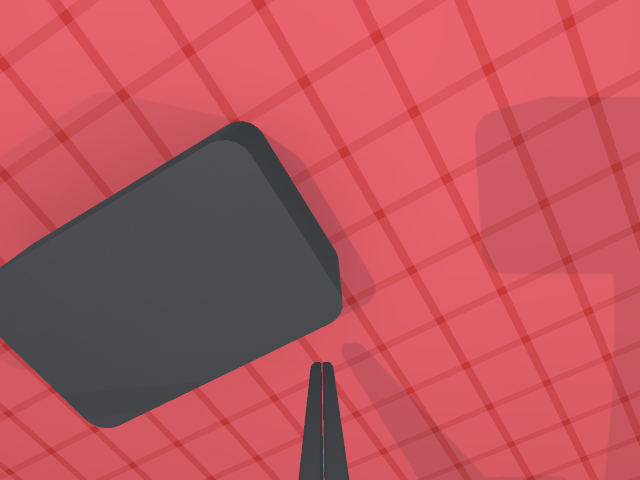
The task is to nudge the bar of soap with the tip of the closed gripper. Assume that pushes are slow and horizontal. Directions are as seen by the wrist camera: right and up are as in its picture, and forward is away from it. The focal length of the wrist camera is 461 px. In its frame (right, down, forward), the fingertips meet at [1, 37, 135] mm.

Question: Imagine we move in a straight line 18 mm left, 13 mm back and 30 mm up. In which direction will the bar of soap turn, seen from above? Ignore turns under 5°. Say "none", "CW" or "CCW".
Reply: CCW
